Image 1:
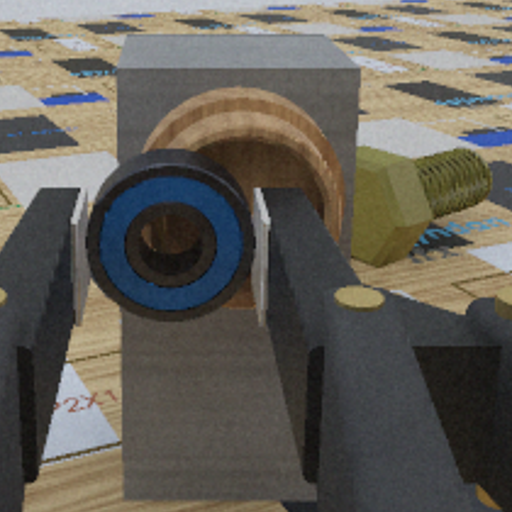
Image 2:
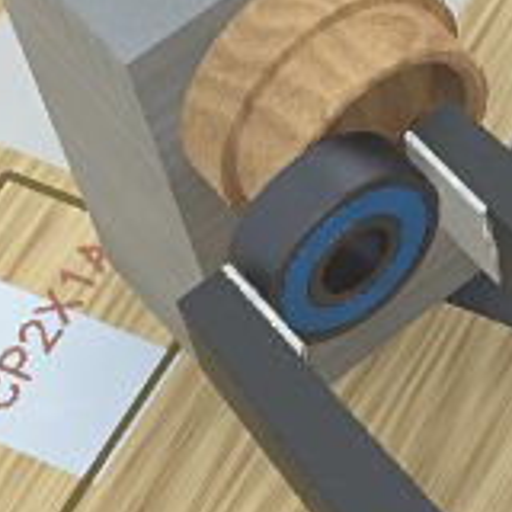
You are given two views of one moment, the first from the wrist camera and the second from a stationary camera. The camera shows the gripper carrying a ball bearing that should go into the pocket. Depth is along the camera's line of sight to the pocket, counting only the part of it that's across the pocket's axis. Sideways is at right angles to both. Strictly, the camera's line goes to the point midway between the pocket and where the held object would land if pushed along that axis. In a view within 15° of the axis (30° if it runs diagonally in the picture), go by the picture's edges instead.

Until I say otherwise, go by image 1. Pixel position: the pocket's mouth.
(244, 220)
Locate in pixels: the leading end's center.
(170, 225)
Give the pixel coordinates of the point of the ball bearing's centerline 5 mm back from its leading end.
(170, 238)
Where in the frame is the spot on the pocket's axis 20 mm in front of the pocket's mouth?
(256, 276)
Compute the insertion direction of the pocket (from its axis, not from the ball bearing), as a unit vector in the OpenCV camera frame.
[0.00, -0.27, 0.96]
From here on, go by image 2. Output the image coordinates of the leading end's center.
(314, 217)
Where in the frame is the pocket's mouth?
(388, 153)
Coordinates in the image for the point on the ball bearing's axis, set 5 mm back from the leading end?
(341, 246)
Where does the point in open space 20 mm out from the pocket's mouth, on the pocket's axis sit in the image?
(498, 266)
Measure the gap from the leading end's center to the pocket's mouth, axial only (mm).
0.6 mm
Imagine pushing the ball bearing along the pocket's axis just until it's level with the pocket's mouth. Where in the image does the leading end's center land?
(311, 214)
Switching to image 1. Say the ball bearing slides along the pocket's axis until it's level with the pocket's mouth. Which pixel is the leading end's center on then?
(170, 224)
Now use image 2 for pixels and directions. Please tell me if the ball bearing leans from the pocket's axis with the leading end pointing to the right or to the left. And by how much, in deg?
0°
